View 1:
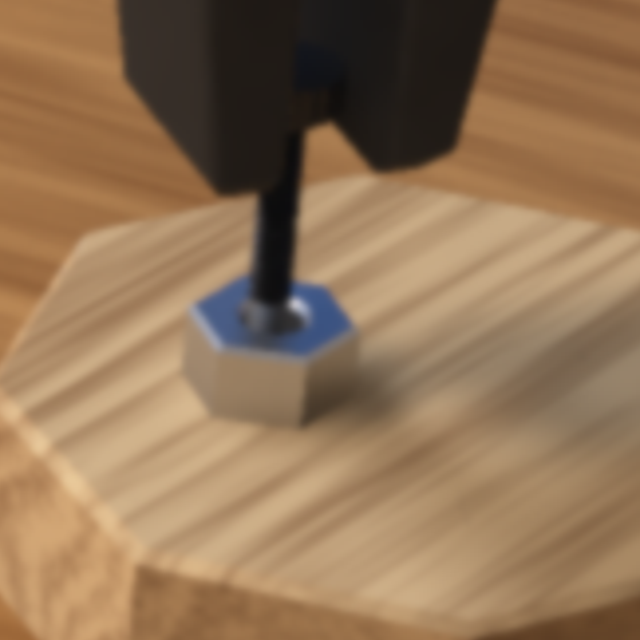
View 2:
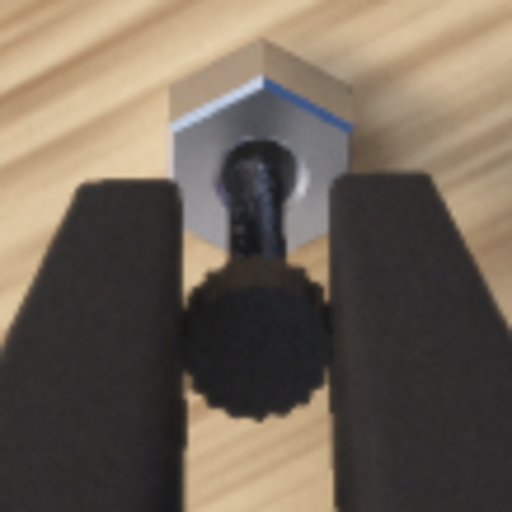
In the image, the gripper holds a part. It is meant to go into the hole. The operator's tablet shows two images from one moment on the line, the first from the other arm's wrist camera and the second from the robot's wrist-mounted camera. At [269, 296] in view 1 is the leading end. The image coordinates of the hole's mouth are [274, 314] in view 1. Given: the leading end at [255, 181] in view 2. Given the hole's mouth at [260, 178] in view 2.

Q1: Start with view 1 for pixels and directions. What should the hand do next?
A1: It's lined up and straight, so slide it straight in.
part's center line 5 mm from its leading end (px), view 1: [275, 230]
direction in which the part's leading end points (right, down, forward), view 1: [-0.04, 0.78, 0.63]
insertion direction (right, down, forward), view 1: [-0.04, 0.78, 0.63]
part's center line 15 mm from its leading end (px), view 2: [257, 331]
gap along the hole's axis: 1.2 mm
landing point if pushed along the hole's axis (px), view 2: [255, 171]
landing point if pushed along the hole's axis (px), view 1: [268, 312]
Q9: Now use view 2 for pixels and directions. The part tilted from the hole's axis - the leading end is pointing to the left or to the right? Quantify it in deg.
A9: 0°
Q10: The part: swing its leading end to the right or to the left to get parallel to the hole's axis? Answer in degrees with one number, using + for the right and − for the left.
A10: 0
